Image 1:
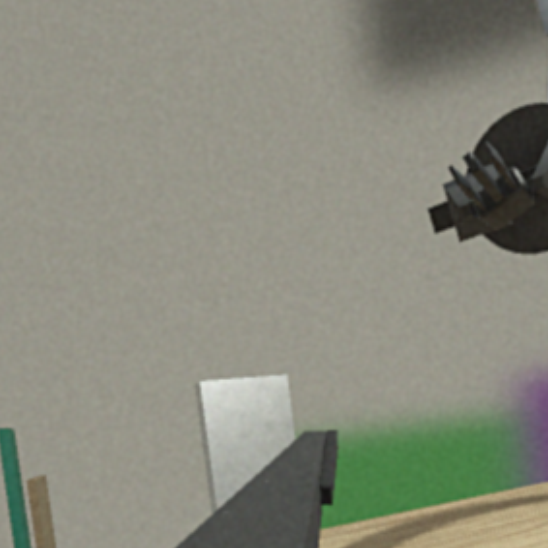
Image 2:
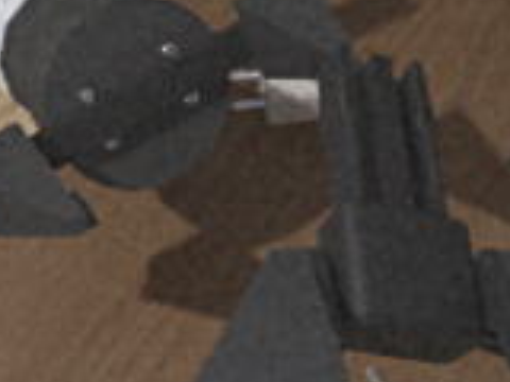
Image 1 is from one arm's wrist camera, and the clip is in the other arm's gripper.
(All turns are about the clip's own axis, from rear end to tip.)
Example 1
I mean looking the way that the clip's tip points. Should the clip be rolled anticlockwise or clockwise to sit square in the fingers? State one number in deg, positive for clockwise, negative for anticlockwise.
-18
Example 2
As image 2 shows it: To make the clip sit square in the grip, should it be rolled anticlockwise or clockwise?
Anticlockwise
